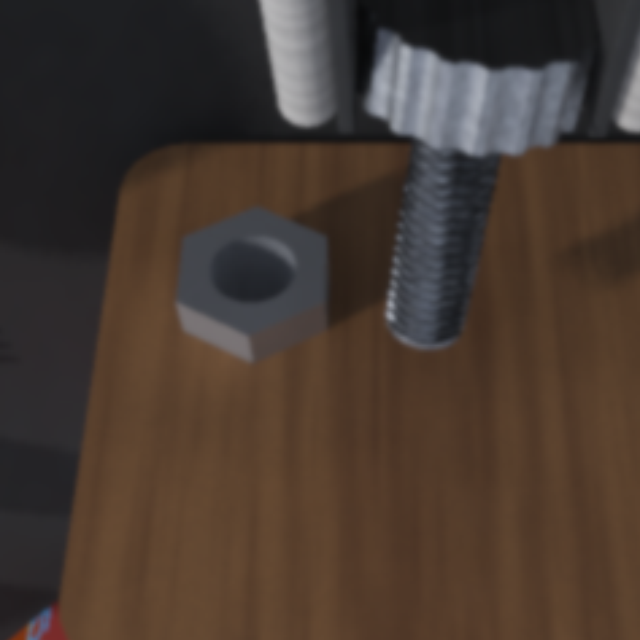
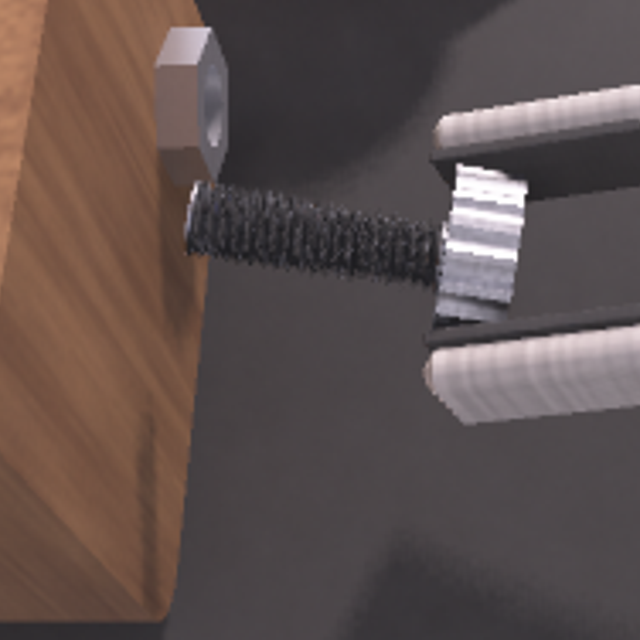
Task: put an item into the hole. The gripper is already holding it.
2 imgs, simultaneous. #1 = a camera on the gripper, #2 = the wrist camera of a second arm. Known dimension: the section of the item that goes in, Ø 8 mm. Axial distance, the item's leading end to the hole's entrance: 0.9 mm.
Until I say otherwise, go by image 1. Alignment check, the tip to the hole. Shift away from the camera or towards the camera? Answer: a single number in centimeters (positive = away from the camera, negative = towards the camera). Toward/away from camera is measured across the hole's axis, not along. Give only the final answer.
0.93
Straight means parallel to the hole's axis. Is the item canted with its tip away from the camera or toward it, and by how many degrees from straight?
Tip toward the camera, 9°
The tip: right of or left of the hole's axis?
right
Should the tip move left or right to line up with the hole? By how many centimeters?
left, 1.70 cm
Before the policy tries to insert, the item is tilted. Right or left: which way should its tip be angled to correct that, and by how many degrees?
Right, 7 degrees
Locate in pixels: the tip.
[425, 324]
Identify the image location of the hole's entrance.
[252, 268]
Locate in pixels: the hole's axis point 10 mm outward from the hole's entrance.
[240, 198]
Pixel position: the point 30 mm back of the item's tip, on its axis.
[476, 39]
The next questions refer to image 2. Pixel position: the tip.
[190, 217]
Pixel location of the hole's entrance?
[213, 105]
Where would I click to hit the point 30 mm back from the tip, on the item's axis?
[482, 264]
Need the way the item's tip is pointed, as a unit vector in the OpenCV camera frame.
[-0.99, -0.16, -0.02]
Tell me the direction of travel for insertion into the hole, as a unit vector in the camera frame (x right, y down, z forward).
[-1.00, 0.02, 0.07]
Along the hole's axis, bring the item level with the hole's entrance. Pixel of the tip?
[181, 217]
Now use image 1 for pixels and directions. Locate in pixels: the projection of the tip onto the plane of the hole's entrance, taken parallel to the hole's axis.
[425, 329]
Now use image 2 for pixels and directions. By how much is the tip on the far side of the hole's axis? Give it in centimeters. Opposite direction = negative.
-1.54
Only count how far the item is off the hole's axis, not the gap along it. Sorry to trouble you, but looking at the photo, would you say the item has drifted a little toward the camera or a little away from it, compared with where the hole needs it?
toward
